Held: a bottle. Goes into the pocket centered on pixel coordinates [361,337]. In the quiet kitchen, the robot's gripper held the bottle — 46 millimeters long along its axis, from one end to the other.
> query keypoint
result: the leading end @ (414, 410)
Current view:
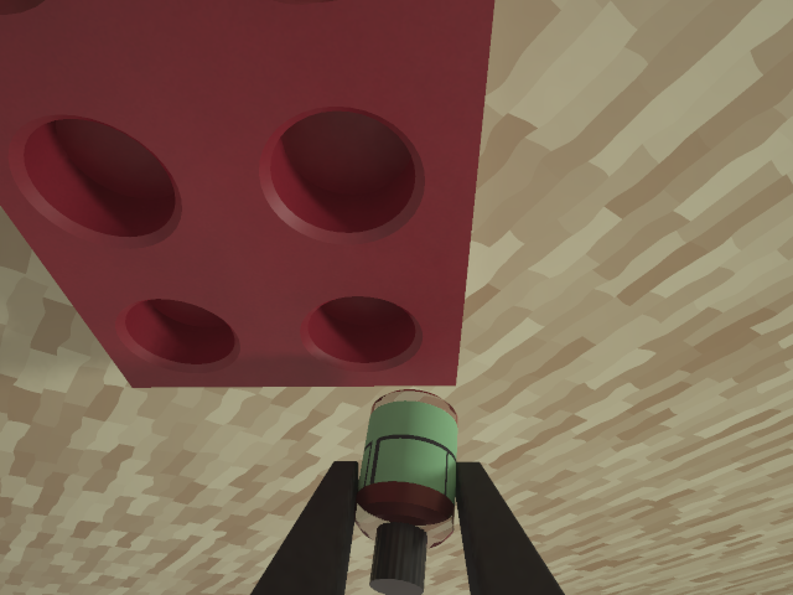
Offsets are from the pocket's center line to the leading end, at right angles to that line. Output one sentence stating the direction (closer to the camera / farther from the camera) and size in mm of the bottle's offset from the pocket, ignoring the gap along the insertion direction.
The bottle is 15.4 mm farther from the camera.

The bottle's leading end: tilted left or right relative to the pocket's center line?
right

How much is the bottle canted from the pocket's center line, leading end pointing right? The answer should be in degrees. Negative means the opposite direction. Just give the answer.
6

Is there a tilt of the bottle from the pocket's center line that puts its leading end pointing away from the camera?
yes

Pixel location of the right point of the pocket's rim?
(415, 338)

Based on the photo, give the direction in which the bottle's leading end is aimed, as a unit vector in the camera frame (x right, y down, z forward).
[0.13, -0.69, 0.71]

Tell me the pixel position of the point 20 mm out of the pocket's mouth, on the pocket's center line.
(357, 400)

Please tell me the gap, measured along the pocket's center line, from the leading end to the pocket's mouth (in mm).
13.5 mm

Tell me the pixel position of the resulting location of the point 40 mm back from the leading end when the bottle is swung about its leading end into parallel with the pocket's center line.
(417, 565)

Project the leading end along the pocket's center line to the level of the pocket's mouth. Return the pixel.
(413, 370)
